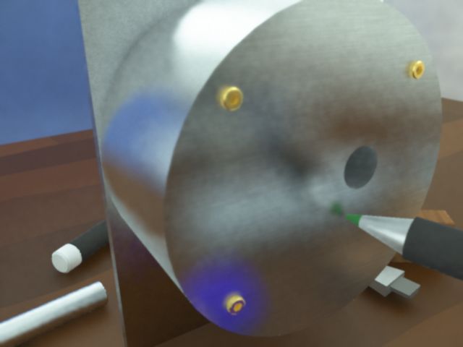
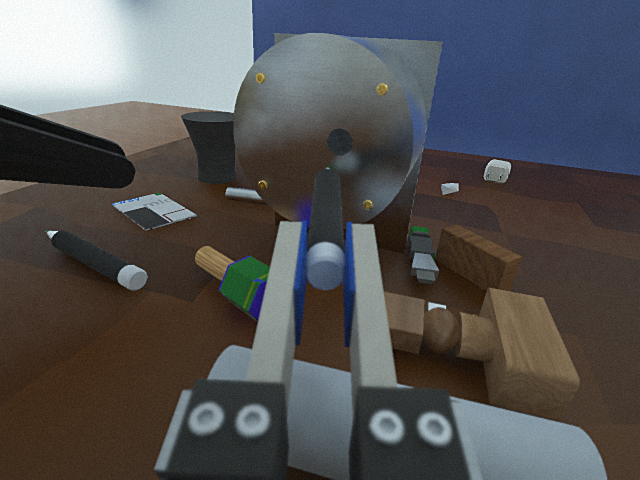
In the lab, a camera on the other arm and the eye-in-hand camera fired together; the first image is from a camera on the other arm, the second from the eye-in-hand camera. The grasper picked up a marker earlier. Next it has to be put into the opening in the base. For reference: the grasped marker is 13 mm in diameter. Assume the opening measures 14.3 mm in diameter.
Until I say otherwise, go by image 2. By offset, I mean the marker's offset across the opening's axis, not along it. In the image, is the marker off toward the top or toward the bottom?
Bottom
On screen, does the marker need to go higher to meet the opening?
Yes
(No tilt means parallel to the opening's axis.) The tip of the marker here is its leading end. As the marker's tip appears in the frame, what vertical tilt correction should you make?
Tip tilted down
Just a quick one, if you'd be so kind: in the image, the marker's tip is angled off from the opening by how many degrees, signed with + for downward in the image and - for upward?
-3°
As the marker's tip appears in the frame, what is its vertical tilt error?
Tip tilted up
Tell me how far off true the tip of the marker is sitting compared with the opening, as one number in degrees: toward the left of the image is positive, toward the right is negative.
19°
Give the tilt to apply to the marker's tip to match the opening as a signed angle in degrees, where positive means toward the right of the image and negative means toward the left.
+19°
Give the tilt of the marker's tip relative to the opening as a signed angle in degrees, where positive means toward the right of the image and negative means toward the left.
-19°
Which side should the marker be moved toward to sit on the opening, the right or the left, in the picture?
right
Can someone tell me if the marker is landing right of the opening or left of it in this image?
It's landing left of it.
